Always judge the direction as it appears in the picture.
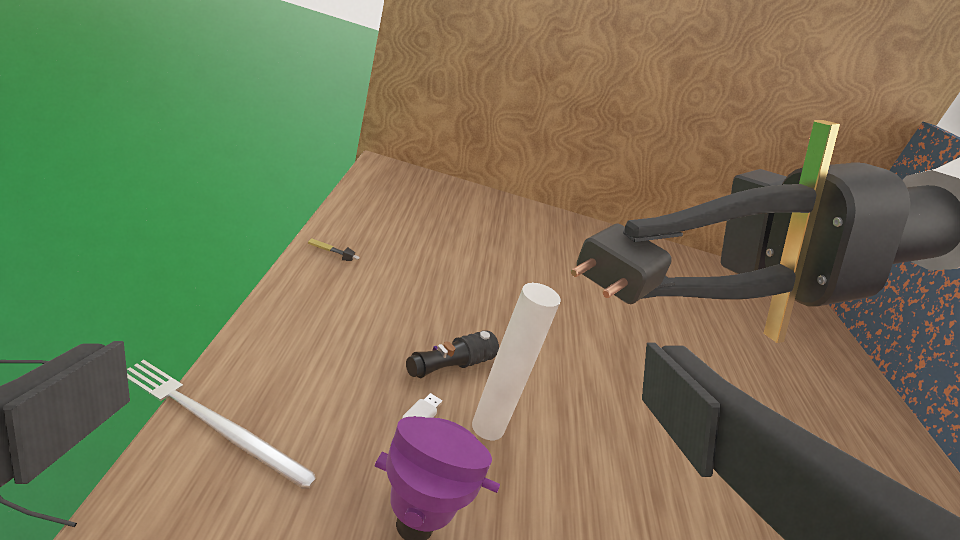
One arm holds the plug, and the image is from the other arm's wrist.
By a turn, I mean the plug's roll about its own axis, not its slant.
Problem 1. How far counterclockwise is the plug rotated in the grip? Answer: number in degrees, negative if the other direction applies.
-15.8
